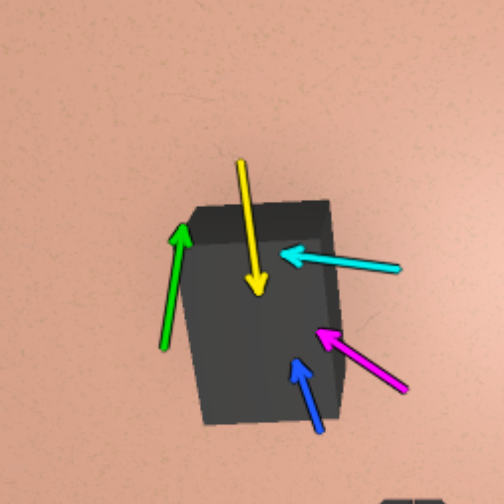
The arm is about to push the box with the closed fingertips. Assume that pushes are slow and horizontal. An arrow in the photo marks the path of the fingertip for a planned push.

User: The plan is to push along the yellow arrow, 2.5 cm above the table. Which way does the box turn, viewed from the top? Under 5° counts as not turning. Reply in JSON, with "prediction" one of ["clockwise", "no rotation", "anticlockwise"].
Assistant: {"prediction": "no rotation"}
